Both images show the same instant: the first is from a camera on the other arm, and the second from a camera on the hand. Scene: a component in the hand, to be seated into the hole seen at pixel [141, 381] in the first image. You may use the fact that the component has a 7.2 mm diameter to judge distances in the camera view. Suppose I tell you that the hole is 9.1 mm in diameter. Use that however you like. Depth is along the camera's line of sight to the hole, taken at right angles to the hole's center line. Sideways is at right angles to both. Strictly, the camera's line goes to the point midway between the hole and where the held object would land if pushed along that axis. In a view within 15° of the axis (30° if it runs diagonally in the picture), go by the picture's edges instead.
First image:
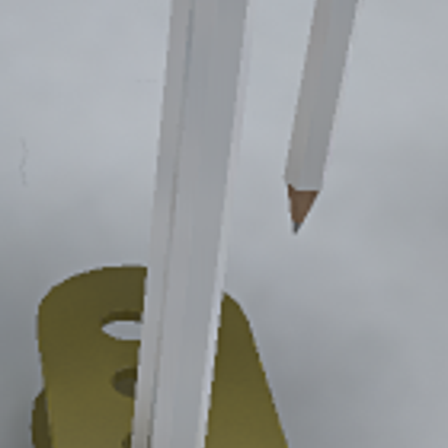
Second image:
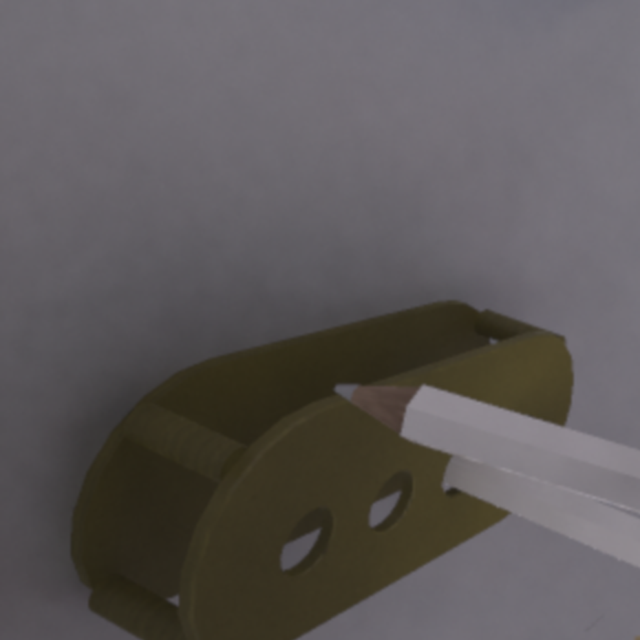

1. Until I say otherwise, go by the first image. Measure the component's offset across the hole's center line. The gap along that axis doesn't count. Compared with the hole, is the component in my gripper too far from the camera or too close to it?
It's too far from the camera.
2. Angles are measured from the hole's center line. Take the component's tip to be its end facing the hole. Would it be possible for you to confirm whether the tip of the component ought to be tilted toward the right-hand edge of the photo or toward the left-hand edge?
It ought to be tilted toward the right-hand edge.
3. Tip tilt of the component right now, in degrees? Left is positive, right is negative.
+2°
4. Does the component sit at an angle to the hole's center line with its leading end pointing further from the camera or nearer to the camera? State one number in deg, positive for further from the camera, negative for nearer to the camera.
10
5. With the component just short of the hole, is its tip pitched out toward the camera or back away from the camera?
Back away from the camera
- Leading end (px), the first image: (295, 232)
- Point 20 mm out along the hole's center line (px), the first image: (151, 272)
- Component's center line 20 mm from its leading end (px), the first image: (313, 136)
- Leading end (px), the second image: (336, 388)
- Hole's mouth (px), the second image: (393, 501)
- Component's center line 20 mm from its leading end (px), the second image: (480, 432)
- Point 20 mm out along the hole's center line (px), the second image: (498, 549)
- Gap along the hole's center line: 10.0 mm
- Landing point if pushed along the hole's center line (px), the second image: (277, 364)
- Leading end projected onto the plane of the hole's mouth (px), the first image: (287, 283)
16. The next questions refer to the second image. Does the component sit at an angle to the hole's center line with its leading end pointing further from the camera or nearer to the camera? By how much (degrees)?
Nearer, 9°
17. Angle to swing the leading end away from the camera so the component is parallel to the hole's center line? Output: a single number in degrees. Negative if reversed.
9
